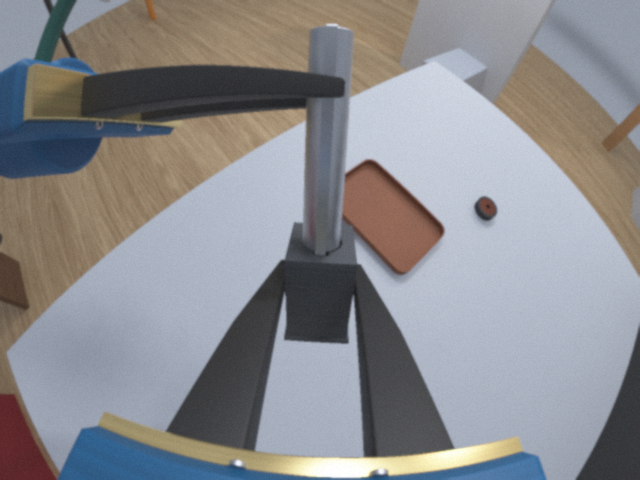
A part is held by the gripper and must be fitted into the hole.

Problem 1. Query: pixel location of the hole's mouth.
(322, 241)
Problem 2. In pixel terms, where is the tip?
(321, 243)
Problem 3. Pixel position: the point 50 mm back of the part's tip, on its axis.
(326, 141)
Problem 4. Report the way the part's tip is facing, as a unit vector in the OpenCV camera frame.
[-0.04, 0.89, 0.46]
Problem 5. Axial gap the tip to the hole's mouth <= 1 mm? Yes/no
Yes
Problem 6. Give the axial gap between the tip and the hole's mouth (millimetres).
0.5 mm
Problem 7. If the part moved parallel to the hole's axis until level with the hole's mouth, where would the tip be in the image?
(320, 244)
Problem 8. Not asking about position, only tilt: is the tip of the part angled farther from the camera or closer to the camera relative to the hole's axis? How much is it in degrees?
Closer, 3°
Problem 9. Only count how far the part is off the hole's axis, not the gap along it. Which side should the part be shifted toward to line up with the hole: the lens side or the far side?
the far side
